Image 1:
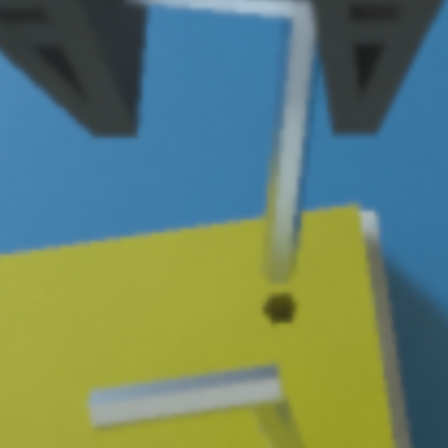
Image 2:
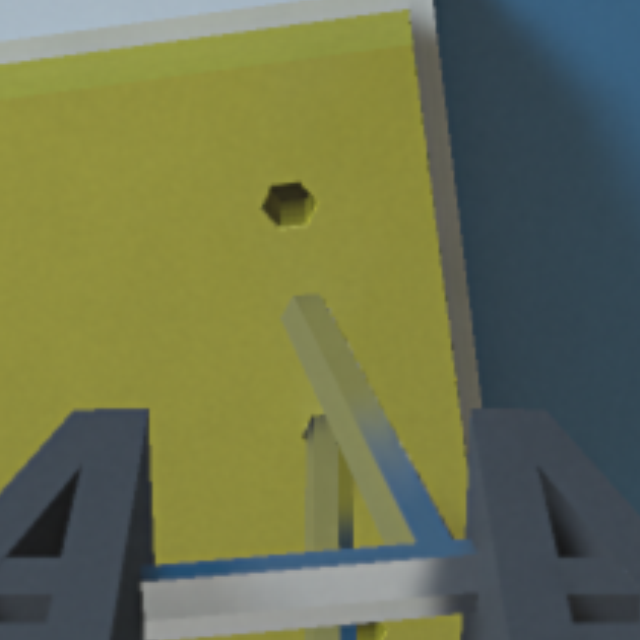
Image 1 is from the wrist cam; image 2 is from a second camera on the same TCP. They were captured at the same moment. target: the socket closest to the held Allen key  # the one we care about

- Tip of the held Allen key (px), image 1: (278,273)
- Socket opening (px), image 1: (280,308)
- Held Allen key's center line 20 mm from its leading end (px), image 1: (289,161)
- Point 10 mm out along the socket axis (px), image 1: (270,278)
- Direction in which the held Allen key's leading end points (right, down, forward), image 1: [-0.15, 0.50, 0.85]
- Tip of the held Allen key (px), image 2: (306,315)
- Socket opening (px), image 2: (289,205)
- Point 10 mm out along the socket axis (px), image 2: (287,270)
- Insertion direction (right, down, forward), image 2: [0.00, -0.52, 0.85]
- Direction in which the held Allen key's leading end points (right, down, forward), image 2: [-0.16, -0.32, 0.93]
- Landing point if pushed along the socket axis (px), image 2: (307,218)
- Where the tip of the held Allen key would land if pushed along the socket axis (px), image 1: (292,317)

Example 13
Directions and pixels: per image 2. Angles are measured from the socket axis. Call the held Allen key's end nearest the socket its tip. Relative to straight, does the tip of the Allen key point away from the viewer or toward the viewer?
away

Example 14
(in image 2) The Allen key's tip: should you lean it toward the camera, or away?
toward

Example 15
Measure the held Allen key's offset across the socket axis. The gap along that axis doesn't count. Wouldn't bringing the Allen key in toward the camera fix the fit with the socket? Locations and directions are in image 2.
Yes

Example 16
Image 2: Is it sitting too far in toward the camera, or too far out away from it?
Too far out away from it
